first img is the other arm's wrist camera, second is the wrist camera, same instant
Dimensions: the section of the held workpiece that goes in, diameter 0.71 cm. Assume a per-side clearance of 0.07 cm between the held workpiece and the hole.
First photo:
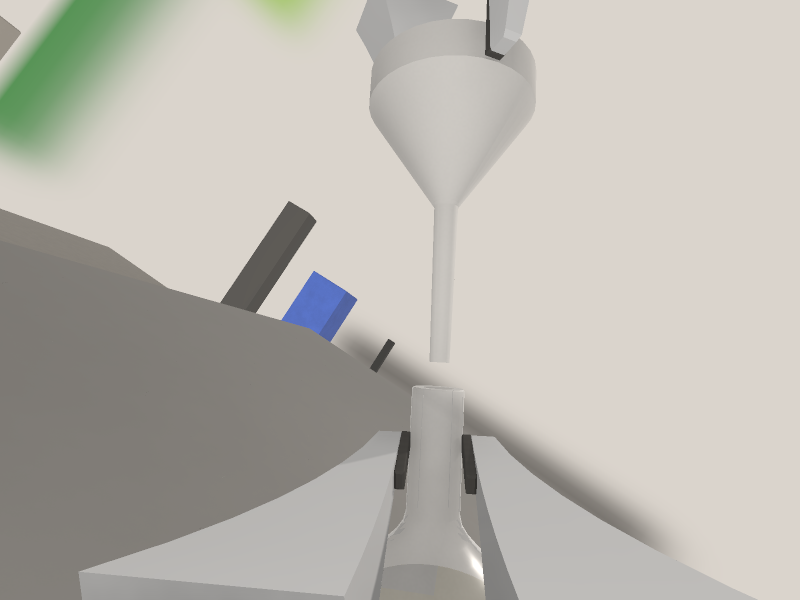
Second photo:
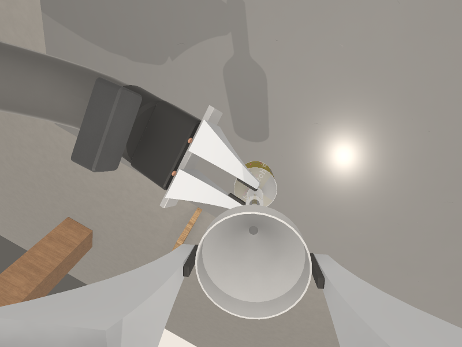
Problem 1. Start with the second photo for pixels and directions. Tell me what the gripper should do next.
It's lined up and straight, so guide it straight in.
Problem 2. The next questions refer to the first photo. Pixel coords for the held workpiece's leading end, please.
(439, 362)
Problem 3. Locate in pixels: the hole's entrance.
(438, 387)
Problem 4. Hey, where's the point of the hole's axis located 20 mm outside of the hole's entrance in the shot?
(441, 316)
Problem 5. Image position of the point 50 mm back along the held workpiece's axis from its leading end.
(446, 193)
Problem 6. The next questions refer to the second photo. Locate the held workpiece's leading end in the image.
(254, 207)
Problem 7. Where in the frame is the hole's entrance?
(254, 204)
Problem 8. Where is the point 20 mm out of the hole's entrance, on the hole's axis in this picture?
(254, 212)
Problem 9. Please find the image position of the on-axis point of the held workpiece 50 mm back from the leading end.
(253, 233)
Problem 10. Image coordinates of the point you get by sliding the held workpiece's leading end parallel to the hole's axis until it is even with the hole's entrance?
(254, 204)
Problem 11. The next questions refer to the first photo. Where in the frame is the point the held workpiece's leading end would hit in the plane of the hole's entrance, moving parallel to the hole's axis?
(438, 387)
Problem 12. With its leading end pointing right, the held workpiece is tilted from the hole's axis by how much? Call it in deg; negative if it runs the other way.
0
